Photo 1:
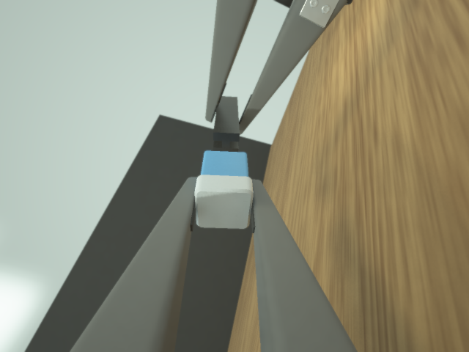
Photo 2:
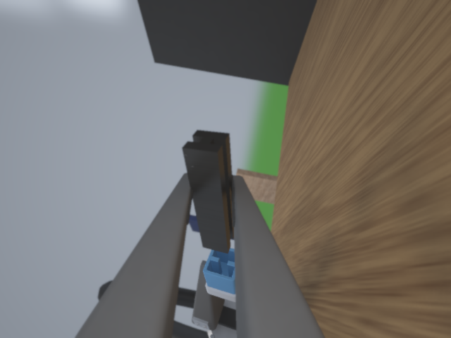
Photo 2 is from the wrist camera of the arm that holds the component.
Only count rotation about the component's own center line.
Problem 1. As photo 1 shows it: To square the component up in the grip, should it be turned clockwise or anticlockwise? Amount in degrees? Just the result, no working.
clockwise, 19°
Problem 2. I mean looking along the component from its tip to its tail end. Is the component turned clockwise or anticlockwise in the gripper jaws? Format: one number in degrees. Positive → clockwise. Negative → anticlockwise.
-19
